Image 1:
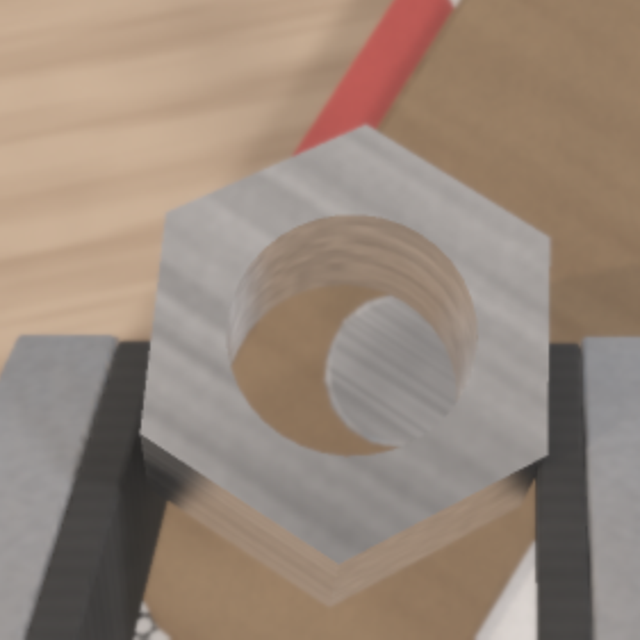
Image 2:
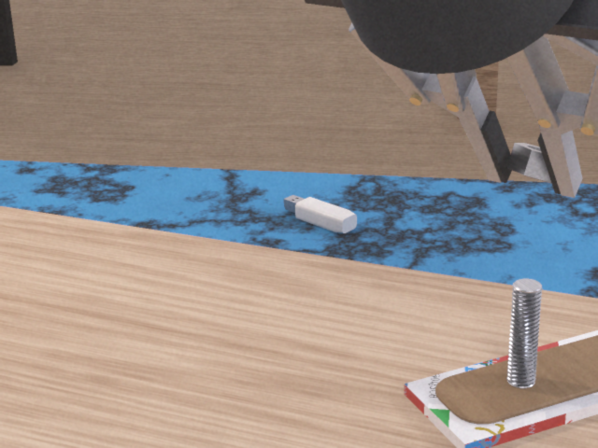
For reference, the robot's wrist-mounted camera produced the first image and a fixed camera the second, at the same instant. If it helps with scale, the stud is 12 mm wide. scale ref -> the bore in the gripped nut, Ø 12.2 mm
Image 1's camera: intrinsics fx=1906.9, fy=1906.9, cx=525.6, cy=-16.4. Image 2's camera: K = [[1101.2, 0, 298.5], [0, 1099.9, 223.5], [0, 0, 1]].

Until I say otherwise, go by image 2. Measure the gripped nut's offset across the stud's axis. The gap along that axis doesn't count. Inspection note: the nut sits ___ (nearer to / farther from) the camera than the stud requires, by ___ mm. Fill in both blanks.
Nearer to, 0.6 mm

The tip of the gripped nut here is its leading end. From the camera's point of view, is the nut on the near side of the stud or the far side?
The near side.

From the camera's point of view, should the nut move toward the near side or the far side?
Toward the far side.

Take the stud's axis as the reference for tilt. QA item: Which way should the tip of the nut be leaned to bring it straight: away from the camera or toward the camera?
The tip should be leaned 14° away from the camera.

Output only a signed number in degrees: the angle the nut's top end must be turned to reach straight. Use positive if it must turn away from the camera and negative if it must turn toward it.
-14

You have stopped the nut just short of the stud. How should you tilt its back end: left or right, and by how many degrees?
Left, 14°

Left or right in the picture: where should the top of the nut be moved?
Left

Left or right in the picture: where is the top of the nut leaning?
Right
